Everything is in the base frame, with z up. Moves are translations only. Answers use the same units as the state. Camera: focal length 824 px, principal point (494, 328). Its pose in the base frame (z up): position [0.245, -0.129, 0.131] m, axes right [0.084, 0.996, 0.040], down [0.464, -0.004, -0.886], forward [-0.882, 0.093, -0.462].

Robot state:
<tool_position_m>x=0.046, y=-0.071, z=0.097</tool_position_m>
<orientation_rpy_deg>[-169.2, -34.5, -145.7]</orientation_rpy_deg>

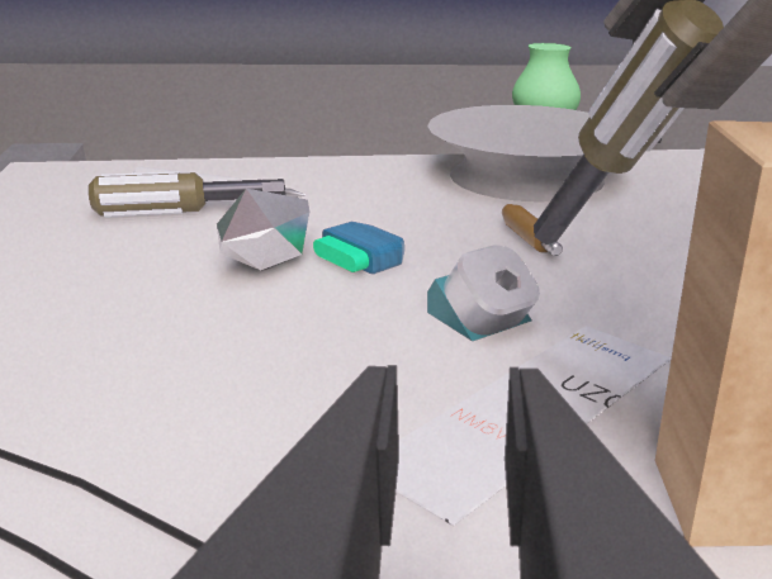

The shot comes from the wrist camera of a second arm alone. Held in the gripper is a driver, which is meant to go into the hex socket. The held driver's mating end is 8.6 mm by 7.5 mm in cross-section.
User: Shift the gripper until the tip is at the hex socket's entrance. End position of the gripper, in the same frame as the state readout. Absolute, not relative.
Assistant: x=0.027, y=-0.079, z=0.074
